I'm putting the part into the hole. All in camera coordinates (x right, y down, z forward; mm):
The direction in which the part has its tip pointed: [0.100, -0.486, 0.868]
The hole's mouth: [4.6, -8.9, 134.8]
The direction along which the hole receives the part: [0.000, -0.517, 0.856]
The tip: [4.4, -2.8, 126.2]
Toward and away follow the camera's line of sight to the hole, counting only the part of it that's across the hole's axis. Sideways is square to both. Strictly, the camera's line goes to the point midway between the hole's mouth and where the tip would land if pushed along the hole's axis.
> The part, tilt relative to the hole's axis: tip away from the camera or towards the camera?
Away
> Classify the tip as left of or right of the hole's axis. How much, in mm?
0 mm
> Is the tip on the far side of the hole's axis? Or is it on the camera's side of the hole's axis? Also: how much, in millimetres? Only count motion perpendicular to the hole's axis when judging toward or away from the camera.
1 mm to the far side
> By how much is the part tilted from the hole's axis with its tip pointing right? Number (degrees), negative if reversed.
6
